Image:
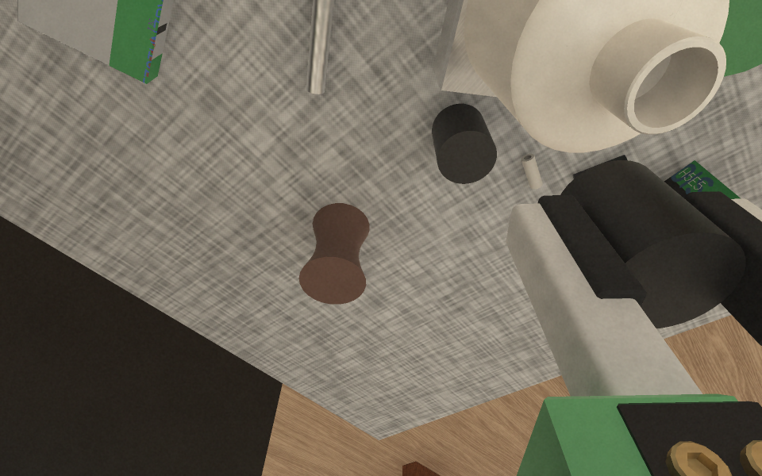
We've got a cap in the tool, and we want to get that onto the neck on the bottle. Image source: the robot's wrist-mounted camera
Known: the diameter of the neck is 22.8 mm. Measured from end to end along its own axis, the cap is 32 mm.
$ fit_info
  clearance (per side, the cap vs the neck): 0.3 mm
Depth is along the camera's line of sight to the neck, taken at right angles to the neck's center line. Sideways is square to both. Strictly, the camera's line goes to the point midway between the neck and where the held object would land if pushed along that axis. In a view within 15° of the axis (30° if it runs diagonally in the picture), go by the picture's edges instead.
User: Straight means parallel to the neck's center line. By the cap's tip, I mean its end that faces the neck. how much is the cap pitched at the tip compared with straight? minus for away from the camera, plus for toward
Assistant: -8°
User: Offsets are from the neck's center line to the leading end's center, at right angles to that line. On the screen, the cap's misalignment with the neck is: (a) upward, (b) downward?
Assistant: (b) downward
